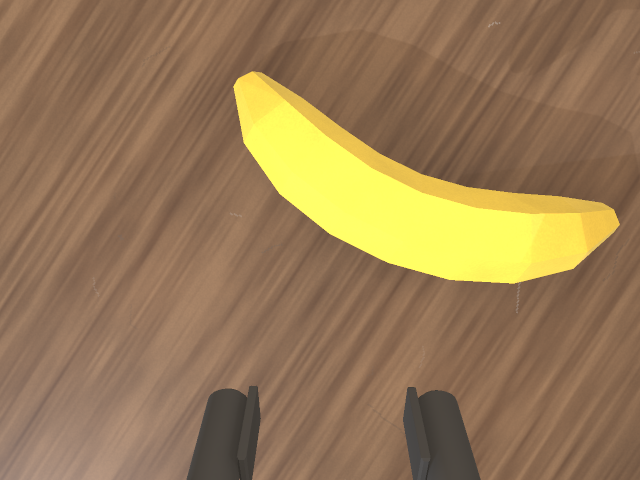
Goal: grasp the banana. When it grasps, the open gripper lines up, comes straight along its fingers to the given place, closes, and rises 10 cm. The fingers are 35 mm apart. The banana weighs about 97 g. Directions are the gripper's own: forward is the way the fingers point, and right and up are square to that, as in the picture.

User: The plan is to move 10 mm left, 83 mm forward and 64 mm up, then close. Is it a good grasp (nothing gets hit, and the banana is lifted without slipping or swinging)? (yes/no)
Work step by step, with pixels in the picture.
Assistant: Open fingertips: [248, 61] and [355, 61]
Their height above the table: 40 mm
Way in: clear.
Between the pads: nothing. They close 17 mm to the side of it.
Answer: no

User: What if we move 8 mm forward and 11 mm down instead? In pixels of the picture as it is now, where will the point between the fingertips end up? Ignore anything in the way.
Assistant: [331, 406]

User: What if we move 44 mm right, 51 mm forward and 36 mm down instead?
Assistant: [445, 357]

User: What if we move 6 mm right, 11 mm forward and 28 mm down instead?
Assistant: [351, 436]

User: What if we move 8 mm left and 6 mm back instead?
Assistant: [297, 423]

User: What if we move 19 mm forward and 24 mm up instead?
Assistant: [332, 274]

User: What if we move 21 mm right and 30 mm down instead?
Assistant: [406, 477]

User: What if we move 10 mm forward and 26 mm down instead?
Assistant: [330, 437]
